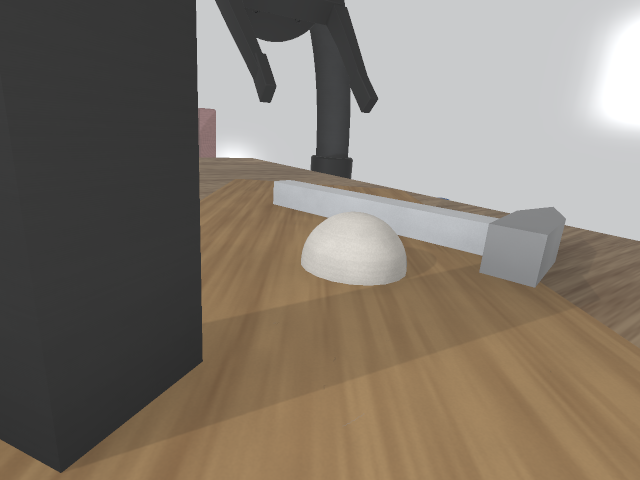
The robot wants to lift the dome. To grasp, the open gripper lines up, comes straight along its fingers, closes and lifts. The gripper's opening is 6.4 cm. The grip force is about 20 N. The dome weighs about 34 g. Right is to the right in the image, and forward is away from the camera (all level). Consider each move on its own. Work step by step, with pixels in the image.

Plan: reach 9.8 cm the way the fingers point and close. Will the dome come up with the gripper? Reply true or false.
Open fingertips: [322, 243] and [423, 235]
Their height above the table: 2.1 cm
Way in: clear.
The fingers overlap it by 1.8 cm from their tips.
They meet a corner or a slope.
That's too steep for friction to hold.
Answer: false

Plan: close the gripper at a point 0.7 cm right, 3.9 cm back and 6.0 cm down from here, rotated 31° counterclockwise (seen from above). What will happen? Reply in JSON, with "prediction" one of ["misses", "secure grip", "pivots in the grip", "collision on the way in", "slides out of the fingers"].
Open fingertips: [294, 217] and [352, 202]
Their height above the table: 3.0 cm
Way in: clear.
Between the pads: nothing. They close 0.4 cm short of it.
Answer: {"prediction": "misses"}

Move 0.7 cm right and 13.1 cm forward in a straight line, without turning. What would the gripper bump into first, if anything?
Path of the gripper's tip: [322, 100] to [328, 111]
Height above the table: 9.0 cm to 9.0 cm
Nothing is in the way.
Answer: Nothing
